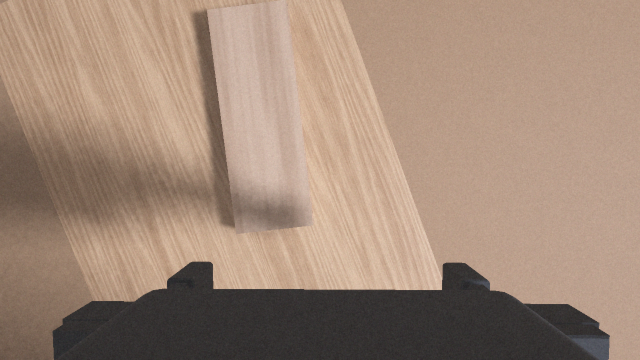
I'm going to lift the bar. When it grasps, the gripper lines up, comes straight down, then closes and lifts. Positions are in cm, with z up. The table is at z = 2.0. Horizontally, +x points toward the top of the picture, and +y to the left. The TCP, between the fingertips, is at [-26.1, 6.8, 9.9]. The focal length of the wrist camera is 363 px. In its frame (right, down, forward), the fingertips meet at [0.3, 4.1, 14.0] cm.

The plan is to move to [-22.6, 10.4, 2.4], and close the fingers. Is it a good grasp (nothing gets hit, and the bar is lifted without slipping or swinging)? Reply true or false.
true

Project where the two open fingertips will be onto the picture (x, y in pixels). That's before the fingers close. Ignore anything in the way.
[191, 182] and [340, 182]

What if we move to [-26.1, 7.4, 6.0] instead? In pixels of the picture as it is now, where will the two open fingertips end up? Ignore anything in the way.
[226, 258] and [404, 259]

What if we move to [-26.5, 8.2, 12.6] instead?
[142, 328] and [423, 330]

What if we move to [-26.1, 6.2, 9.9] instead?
[227, 286] and [455, 287]

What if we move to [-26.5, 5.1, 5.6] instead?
[273, 264] and [449, 265]

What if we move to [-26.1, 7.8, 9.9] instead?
[187, 286] and [414, 287]

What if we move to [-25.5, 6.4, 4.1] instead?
[253, 237] and [416, 238]
